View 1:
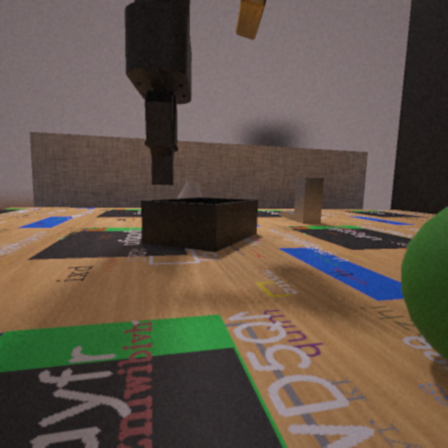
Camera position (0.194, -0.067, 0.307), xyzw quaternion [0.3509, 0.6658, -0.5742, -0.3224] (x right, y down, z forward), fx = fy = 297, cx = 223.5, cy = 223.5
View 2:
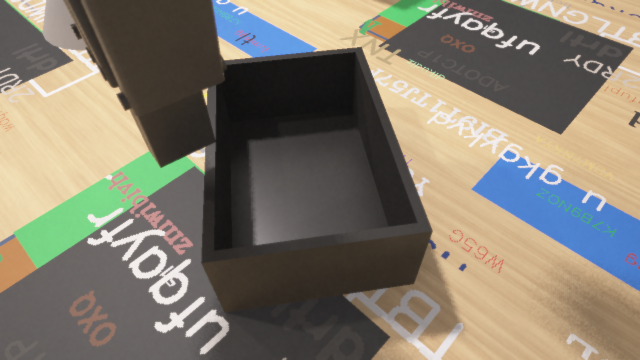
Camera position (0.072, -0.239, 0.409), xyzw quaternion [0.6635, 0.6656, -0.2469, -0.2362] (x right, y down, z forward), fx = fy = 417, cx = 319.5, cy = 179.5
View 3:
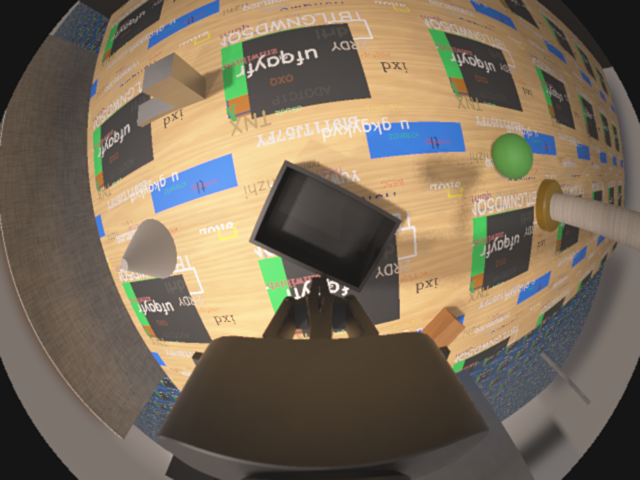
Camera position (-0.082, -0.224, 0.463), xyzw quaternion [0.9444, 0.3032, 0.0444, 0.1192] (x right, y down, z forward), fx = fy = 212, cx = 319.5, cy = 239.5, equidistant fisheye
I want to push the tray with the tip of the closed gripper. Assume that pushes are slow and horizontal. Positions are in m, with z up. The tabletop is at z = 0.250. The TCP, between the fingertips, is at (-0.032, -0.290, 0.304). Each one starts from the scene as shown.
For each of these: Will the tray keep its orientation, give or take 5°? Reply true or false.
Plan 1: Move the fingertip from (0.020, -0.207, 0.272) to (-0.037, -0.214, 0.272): false
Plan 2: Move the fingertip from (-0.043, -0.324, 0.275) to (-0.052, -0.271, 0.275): true
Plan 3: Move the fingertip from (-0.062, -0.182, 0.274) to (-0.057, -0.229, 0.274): true
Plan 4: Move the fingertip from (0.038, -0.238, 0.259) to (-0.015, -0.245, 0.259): true
